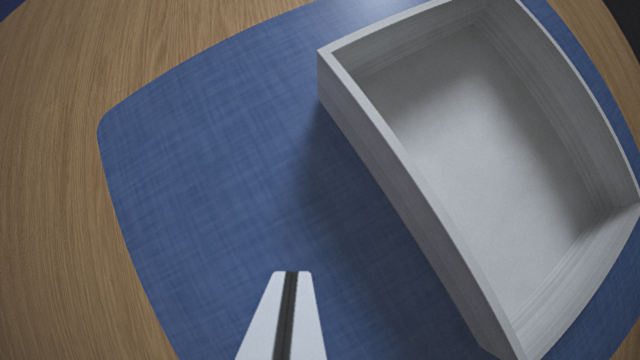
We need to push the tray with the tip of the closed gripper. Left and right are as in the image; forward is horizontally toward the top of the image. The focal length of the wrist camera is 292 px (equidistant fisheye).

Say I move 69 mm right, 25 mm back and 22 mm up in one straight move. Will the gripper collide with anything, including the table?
No

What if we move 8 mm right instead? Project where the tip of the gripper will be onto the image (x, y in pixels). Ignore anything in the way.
(315, 276)
